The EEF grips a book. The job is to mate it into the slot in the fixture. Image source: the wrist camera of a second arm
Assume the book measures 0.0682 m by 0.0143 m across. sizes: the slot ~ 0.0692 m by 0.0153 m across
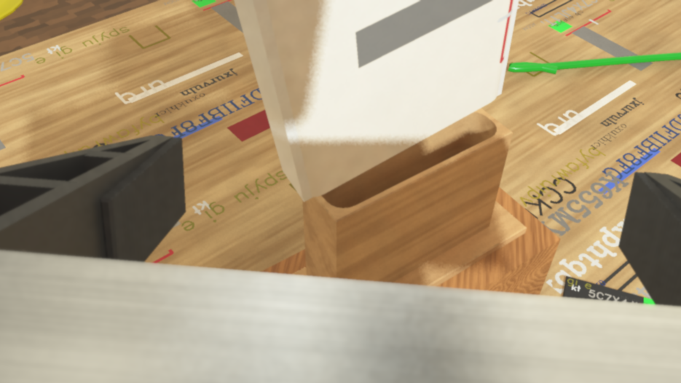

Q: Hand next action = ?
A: Swing the book's top 3° right and 13° farther from the camera, pivoting on its tip. Twist it 4° counterclockwise, as seen from its top. Move the book 5.6 mm right and 15.2 mm farther from the camera. Then slide it straight in.
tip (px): (396, 130)
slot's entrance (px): (412, 156)
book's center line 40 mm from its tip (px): (394, 28)
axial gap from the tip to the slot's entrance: 23.2 mm
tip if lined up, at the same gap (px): (418, 99)
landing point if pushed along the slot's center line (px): (391, 187)
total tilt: 13°
